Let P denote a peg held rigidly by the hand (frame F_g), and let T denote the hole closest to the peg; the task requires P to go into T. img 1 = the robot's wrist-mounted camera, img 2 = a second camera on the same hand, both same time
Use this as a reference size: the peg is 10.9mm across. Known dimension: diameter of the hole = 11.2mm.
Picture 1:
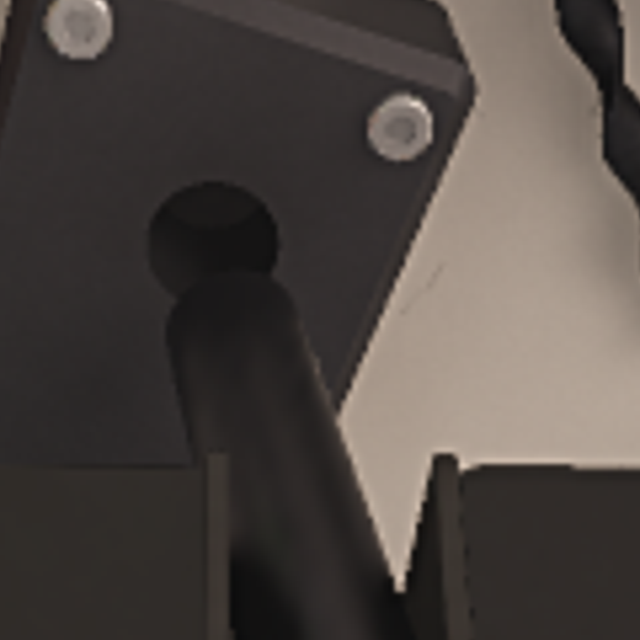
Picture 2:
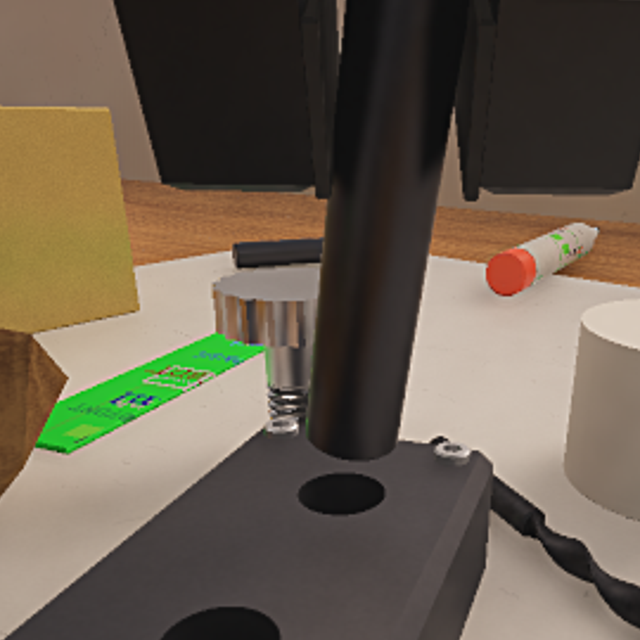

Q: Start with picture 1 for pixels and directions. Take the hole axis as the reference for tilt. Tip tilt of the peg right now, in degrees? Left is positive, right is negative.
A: +8°
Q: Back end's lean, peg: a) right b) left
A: a
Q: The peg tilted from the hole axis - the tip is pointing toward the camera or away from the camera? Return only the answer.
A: toward
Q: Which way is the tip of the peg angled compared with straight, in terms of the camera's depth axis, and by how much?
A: Toward the camera, 4°
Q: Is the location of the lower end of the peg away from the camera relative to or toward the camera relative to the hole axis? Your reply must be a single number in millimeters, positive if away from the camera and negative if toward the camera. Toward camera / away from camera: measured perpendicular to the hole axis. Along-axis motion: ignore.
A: 3.2
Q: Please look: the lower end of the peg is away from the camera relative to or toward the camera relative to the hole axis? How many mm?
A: away, 3.2 mm
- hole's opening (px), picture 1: [212, 246]
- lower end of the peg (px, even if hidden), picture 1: [231, 328]
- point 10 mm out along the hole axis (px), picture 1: [212, 298]
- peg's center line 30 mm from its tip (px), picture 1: [298, 556]
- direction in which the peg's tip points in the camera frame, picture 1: [-0.11, -0.65, 0.75]
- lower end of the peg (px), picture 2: [351, 439]
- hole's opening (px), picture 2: [341, 492]
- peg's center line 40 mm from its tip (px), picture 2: [401, 56]
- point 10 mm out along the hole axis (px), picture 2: [339, 420]
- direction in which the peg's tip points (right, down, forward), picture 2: [-0.15, 0.86, 0.48]
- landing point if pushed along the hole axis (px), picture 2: [352, 505]
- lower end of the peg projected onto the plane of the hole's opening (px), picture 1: [230, 280]
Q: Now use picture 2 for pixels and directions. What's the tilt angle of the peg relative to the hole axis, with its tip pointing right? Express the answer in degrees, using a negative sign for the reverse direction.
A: -8
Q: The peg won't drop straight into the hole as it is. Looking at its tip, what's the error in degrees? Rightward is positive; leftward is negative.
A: -8°
